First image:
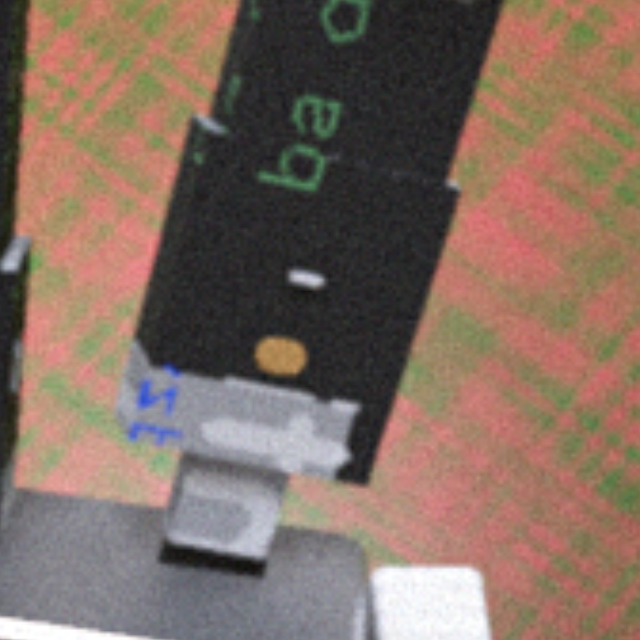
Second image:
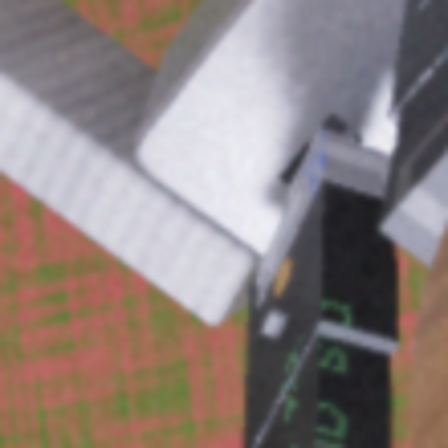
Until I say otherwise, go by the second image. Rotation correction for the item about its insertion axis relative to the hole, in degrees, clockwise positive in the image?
+16
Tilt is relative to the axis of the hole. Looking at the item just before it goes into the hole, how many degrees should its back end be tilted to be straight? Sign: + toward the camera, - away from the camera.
+13°
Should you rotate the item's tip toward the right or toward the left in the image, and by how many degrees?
Toward the right, 7°
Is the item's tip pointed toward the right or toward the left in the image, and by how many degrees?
Toward the left, 7°
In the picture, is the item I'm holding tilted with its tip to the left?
Yes
